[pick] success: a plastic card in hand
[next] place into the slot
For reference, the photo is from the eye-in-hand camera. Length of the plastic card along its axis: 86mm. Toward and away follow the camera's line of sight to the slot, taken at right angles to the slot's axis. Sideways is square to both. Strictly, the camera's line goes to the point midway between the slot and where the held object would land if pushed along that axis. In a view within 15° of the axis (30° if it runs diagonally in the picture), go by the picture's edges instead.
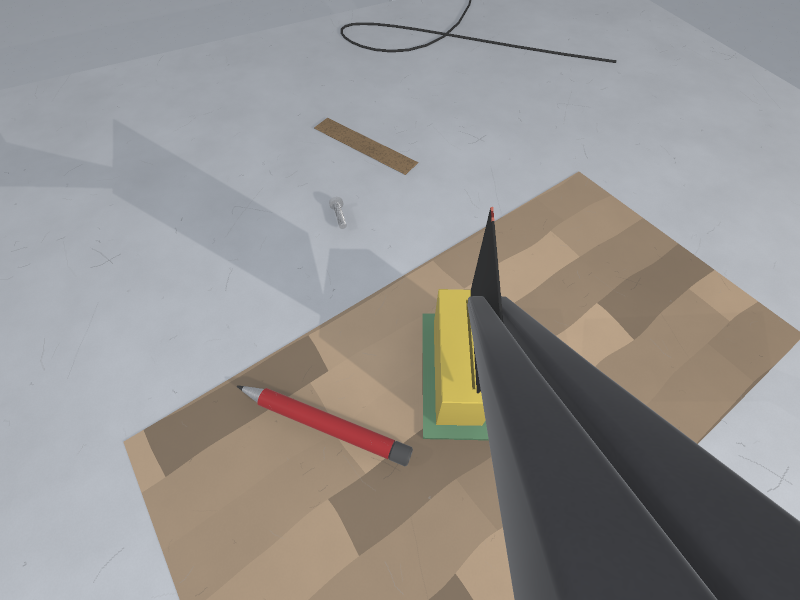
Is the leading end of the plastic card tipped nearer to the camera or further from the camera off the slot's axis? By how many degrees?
further, 14°

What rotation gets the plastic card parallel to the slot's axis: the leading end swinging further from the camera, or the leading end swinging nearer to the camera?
nearer

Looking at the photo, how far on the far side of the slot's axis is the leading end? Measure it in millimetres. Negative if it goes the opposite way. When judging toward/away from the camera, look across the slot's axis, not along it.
-5.5

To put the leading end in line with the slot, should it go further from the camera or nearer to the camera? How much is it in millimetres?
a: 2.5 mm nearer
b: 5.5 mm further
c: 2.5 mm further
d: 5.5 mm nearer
b

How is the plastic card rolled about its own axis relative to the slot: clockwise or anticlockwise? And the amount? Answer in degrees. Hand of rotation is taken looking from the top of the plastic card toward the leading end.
anticlockwise, 1°

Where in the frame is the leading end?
(474, 340)

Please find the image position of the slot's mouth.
(470, 341)

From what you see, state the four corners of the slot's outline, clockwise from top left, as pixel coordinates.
(466, 300), (468, 300), (475, 387), (472, 387)

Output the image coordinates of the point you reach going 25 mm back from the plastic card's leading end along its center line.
(479, 328)

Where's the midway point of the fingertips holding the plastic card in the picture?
(486, 300)

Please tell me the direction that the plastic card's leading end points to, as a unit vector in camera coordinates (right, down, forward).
[0.08, 0.30, 0.95]

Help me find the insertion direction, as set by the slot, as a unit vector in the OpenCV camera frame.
[0.00, 0.51, 0.86]

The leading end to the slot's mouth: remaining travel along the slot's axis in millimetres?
12.7 mm

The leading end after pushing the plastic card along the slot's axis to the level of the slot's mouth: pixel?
(470, 350)

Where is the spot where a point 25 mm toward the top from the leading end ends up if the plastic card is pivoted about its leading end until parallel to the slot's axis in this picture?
(482, 317)

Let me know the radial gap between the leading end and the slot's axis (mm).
5.8 mm
